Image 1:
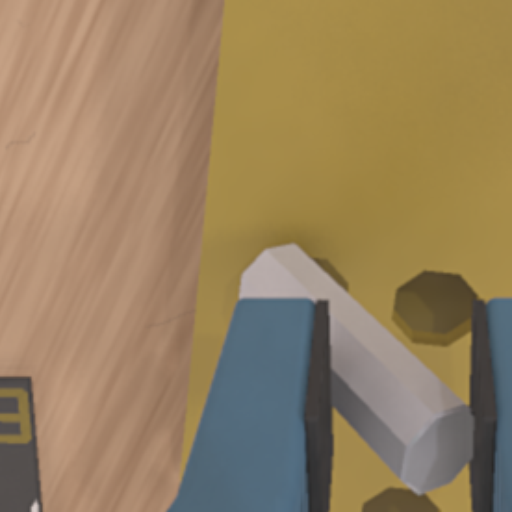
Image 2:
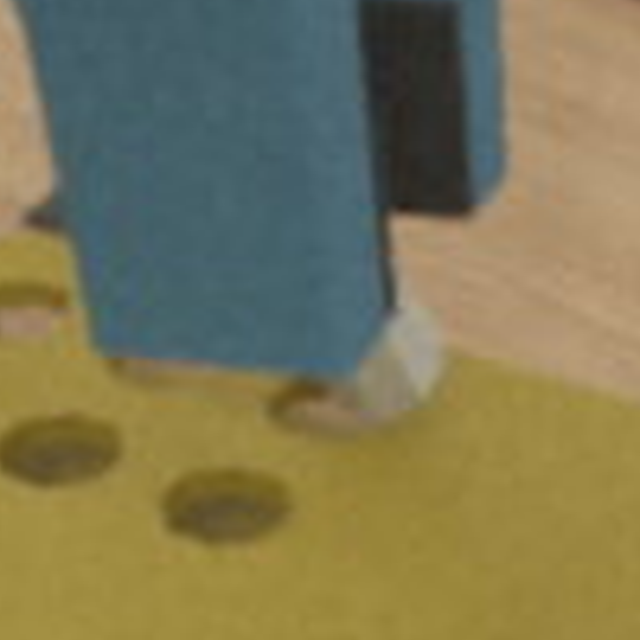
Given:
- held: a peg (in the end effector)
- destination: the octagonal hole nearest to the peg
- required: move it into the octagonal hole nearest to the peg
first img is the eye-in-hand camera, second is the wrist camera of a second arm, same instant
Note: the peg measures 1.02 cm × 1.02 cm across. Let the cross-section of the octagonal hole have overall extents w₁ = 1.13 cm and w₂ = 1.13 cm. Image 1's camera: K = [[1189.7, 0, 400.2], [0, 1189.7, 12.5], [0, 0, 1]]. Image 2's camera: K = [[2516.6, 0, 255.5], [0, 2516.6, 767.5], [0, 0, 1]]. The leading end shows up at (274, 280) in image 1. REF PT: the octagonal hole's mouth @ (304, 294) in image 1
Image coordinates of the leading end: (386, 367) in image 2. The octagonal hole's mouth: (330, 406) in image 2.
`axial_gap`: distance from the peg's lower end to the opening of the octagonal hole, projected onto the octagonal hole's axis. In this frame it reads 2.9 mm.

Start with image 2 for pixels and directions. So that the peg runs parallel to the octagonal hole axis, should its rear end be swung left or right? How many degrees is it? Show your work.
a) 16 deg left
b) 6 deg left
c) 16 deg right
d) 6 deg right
Leading end at (386, 367)
10 mm back along its center line: (355, 316)
If it were straight, that would be at (386, 268)
The difference has a component of 31.8 px left
At about 11.6 px/mm, that's 31.8 / 11.6 = 2.7 mm
Its rear end leans asin(2.7 / 10) = 16° that way, so its leading end points right
Final answer: c

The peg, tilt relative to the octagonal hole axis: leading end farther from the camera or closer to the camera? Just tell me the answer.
Farther

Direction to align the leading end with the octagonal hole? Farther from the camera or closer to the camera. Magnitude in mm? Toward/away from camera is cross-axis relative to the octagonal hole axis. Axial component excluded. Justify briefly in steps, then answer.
Image 2: leading end at (386, 367), octagonal hole at (330, 406)
Image 1: leading end at (274, 280), octagonal hole at (304, 294)
Let g be the gap along the axis, d the offset away from image 2's camera, and s the offset to the right in image 2
s ≈ 5.0 mm
In image 2 it looks 3.4 mm out along the axis: 0.84 g + 0.54 d - 0.01 s = 3.4
In image 1 it looks -4.1 mm across the axis (right is positive): -0.87 d - 0.49 s = -4.1
Solving: g = 2.9 mm, d = 1.9 mm
Final answer: 1.9 mm closer

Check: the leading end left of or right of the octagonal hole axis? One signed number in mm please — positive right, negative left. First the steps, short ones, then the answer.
Leading end at (386, 367), octagonal hole at (330, 406)
Gap along the axis ≈ 2.9 mm
Pushed straight in, it lands at (386, 395)
Its miss has a component of 55.9 px right
Scale that way ≈ 11.13 px/mm
Offset = 55.9 / 11.13 = 5.0 mm
Final answer: 5.0
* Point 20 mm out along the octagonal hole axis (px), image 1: (293, 389)
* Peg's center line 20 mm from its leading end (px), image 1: (359, 366)
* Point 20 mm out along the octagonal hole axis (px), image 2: (327, 205)
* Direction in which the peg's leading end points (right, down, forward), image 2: [0.31, 0.30, 0.90]
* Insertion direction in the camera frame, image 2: [0.03, 0.76, 0.65]
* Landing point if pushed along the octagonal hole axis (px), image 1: (275, 268)
